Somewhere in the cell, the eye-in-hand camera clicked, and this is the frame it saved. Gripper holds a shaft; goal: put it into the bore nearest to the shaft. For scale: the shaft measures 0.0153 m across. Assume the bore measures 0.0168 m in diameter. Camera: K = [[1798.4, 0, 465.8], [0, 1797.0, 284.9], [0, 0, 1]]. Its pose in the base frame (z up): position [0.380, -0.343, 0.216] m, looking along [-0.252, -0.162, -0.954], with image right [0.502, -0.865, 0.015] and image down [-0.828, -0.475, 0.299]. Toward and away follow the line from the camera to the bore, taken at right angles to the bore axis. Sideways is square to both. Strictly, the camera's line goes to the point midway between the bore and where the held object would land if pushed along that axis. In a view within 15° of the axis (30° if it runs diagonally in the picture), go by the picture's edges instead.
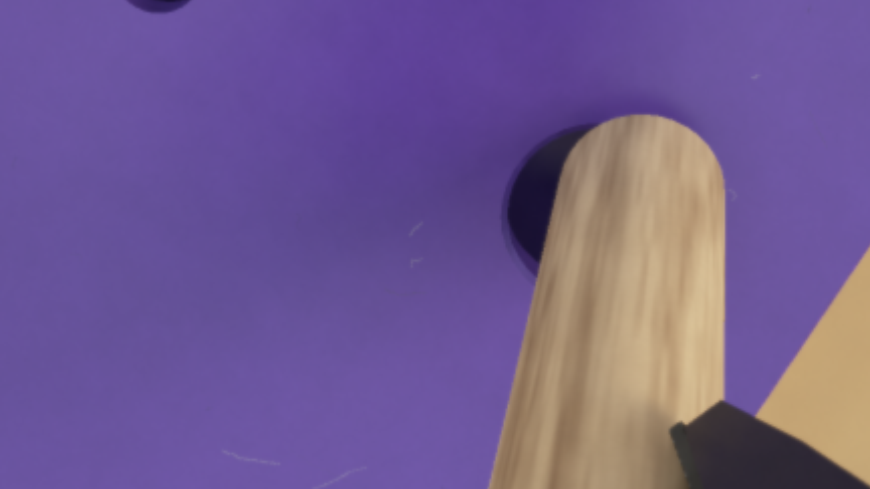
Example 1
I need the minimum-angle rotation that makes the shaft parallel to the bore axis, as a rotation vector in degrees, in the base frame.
[4, 10, 0]
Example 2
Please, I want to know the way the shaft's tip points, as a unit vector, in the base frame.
[0.18, -0.06, -0.98]
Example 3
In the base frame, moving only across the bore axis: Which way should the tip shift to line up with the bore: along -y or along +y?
+y
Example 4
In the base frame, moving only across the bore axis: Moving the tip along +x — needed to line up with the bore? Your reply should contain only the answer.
no
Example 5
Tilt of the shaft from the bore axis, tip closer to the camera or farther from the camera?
closer
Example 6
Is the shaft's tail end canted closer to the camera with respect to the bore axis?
no
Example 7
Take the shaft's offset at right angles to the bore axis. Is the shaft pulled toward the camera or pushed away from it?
pulled
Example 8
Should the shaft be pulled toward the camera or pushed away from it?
pushed
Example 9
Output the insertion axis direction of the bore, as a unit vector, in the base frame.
[0.00, 0.00, -1.00]
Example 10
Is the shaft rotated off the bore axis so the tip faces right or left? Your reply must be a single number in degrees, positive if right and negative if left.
10
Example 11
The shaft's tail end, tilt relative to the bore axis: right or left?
left
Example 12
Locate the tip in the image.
(641, 192)
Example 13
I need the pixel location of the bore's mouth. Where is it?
(595, 216)
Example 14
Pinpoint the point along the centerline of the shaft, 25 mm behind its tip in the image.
(628, 307)
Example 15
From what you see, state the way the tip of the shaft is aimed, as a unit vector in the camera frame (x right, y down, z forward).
[0.13, -0.41, 0.90]
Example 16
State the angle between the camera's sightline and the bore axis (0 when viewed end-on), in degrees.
16
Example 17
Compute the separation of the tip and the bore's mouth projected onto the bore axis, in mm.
3.7
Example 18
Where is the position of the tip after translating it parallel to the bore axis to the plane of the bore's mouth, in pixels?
(637, 183)
